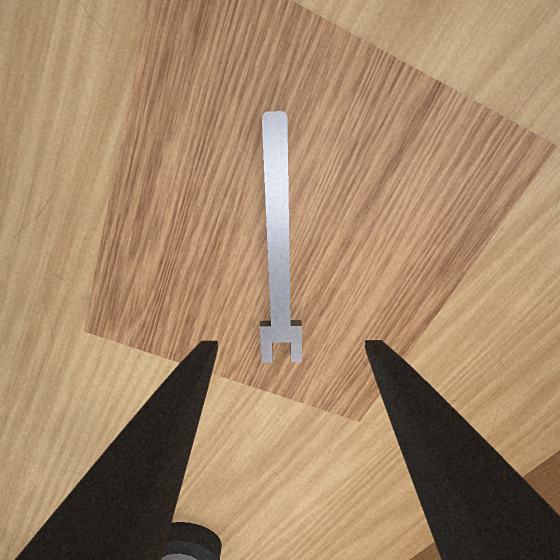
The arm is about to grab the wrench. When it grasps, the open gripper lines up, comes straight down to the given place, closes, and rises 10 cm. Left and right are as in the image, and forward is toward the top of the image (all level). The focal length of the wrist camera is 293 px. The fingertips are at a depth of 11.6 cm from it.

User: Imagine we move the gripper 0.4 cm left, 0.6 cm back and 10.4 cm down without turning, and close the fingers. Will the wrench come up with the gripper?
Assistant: Yes
